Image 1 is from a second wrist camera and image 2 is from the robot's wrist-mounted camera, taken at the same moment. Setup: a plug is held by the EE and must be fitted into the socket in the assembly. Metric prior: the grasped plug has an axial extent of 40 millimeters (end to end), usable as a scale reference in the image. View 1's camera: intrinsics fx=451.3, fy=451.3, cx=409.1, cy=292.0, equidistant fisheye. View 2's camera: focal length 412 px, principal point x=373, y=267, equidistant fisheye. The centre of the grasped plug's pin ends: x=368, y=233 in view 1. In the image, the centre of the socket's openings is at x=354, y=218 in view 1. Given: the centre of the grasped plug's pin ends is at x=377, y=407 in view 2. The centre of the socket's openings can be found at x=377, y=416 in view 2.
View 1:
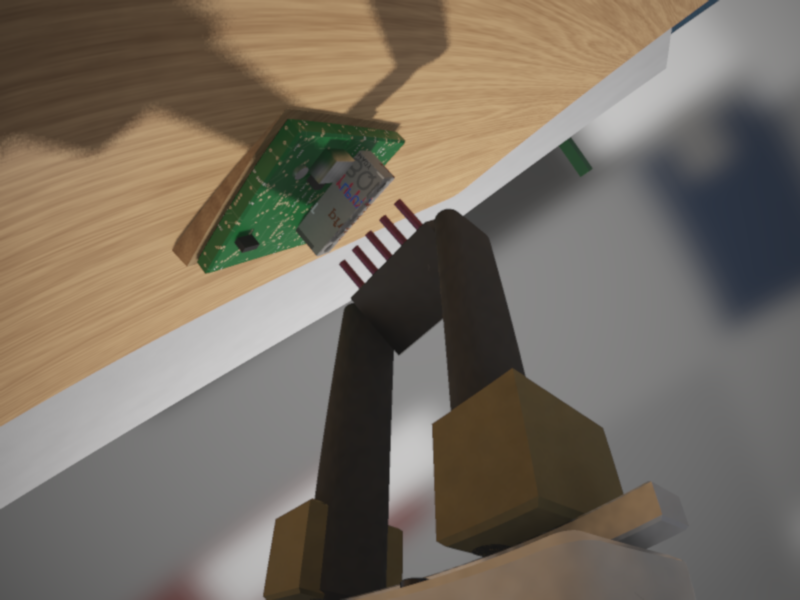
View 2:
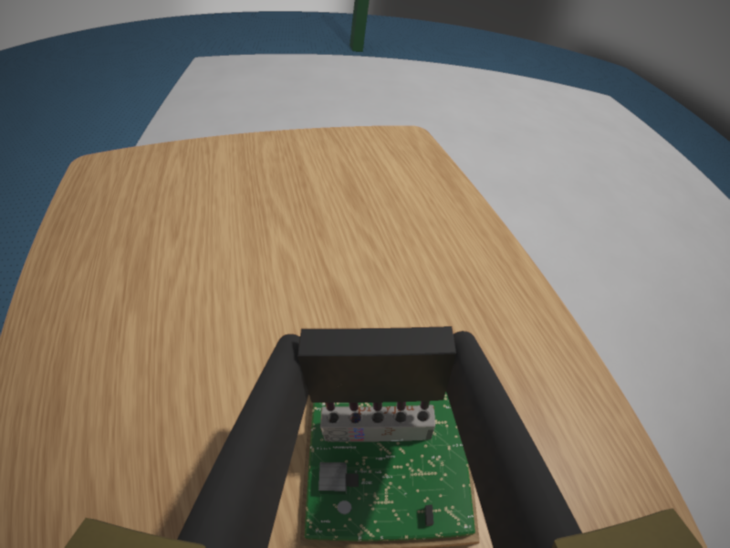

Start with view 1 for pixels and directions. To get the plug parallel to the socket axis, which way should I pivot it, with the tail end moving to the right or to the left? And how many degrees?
0 deg
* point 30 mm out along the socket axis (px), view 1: x=410, y=282
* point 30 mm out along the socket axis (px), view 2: x=377, y=374
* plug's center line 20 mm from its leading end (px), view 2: x=377, y=378
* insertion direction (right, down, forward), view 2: [0.01, 0.71, 0.70]
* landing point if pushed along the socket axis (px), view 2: x=377, y=415
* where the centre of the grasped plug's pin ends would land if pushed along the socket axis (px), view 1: x=355, y=218
